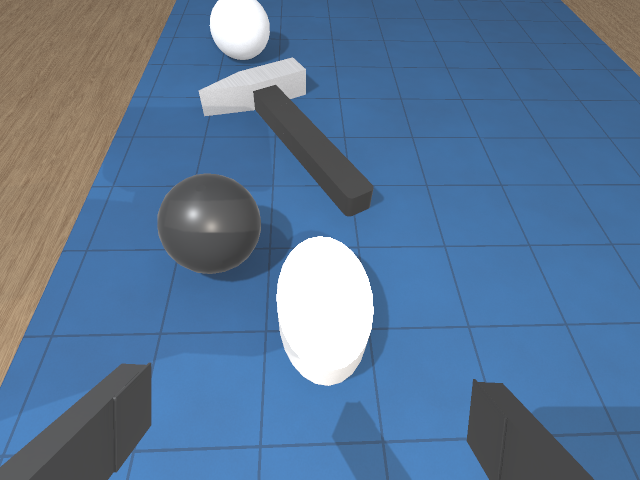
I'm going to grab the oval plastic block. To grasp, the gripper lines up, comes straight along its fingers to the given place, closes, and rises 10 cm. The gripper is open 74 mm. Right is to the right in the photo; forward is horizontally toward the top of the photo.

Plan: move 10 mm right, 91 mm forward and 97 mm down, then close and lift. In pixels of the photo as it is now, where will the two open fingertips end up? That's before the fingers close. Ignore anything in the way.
(264, 282) and (393, 289)

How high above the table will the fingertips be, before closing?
9 mm

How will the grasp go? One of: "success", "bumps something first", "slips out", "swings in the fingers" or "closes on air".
success
